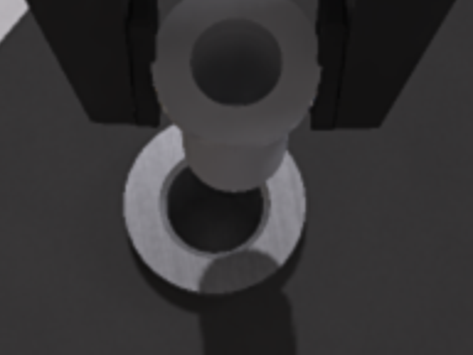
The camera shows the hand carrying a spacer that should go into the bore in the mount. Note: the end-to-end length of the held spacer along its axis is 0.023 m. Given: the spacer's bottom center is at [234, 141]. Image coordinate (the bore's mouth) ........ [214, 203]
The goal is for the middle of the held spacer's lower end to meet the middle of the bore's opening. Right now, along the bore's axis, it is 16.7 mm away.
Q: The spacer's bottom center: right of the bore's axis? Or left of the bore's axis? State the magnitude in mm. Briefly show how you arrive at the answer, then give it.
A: Bottom at [234, 141], bore at [214, 203]
Gap along the axis ≈ 16.7 mm
Pushed straight in, it lands at [231, 178]
Its miss has a component of 17.0 px right
Scale that way ≈ 7.79 px/mm
Offset = 17.0 / 7.79 = 2.2 mm
=> 2.2 mm right
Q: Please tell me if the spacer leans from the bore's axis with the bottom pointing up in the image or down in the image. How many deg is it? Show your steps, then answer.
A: Bottom at [234, 141]
20 mm back along its center line: [236, 75]
If it were straight, that would be at [239, 82]
The difference has a component of 6.7 px up in the image
At about 9.95 px/mm, that's 6.7 / 9.95 = 0.7 mm
Its top leans asin(0.7 / 20) = 2° that way, so its bottom points down in the image
=> 2° down
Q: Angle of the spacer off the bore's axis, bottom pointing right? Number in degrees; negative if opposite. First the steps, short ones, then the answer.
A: Bottom at [234, 141]
20 mm back along its center line: [236, 75]
If it were straight, that would be at [239, 82]
The difference has a component of 3.1 px left
At about 10.25 px/mm, that's 3.1 / 10.25 = 0.3 mm
Its top leans asin(0.3 / 20) = 1° that way, so its bottom points right
=> 1
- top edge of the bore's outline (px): [214, 155]
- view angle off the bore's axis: 13°
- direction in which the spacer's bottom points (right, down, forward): [0.01, 0.14, 0.99]
